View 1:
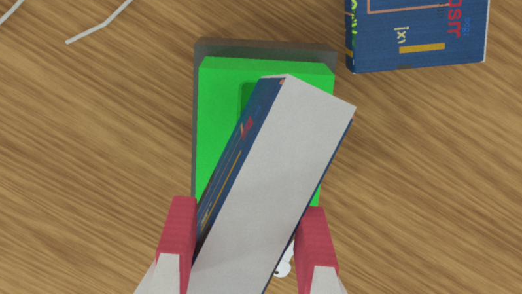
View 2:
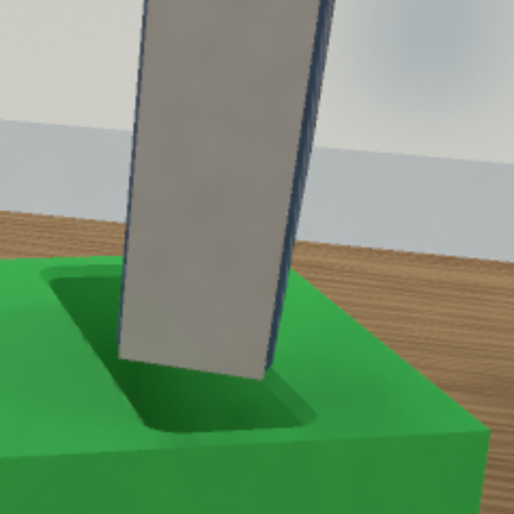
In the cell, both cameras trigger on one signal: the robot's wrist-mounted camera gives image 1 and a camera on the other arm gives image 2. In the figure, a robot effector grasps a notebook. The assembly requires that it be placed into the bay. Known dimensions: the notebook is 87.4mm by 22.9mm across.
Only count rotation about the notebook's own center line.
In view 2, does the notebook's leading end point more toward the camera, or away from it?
Away
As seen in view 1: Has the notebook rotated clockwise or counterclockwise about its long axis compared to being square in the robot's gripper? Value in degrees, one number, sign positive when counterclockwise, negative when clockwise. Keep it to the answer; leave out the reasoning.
-22
